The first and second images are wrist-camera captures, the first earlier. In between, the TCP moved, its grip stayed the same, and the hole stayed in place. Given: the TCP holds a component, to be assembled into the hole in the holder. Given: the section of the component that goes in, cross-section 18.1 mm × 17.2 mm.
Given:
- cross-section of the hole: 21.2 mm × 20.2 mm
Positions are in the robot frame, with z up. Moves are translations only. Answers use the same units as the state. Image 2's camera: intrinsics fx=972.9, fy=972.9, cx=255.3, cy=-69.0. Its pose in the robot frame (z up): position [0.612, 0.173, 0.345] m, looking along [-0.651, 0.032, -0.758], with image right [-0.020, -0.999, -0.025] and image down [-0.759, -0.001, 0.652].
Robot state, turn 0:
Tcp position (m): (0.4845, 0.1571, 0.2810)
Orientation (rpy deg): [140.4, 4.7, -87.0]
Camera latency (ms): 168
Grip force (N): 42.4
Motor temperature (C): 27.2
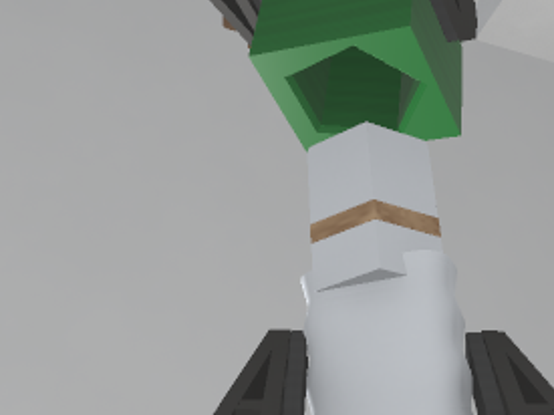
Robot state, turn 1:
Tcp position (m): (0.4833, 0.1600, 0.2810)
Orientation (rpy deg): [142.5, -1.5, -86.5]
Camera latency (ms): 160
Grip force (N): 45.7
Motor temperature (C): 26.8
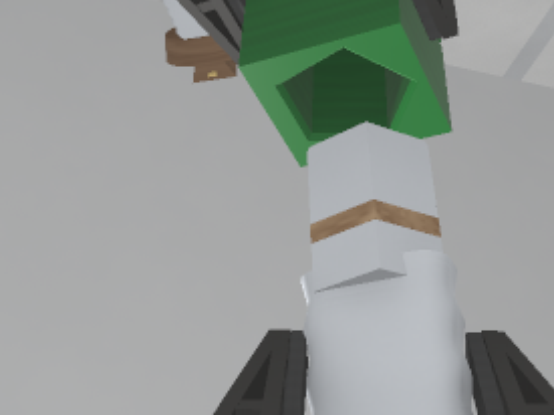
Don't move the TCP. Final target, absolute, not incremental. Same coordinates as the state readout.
(0.4833, 0.1600, 0.2810)
